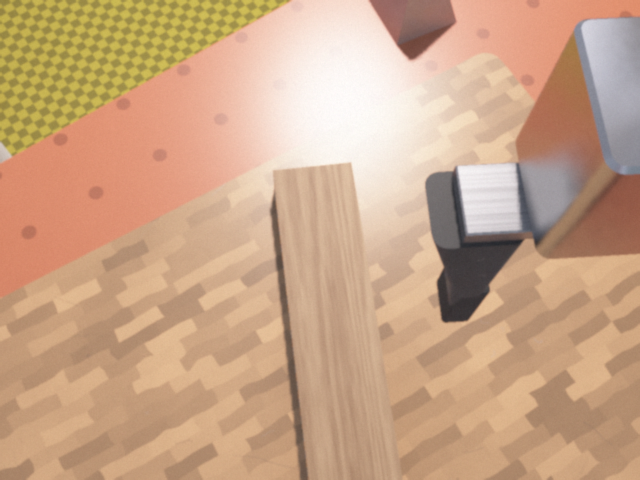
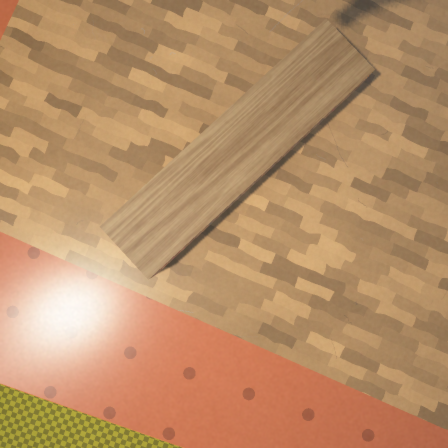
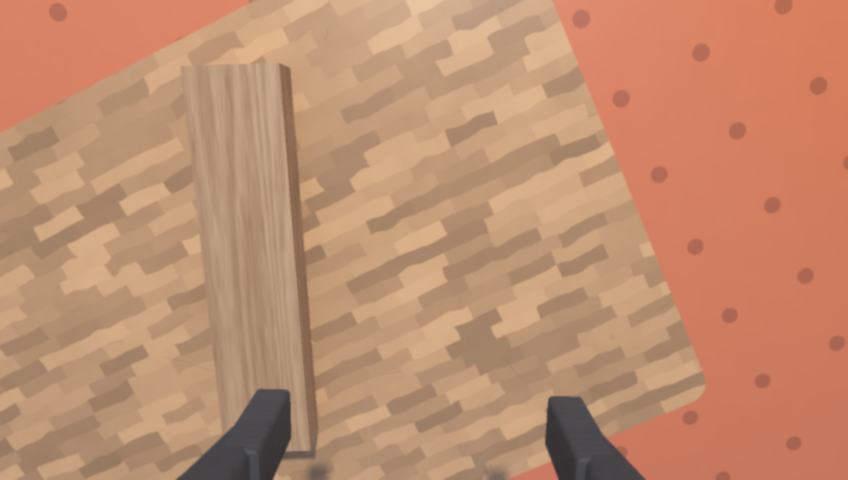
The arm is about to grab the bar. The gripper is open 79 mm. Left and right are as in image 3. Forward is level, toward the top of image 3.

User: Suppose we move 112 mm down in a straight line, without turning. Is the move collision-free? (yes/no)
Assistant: yes
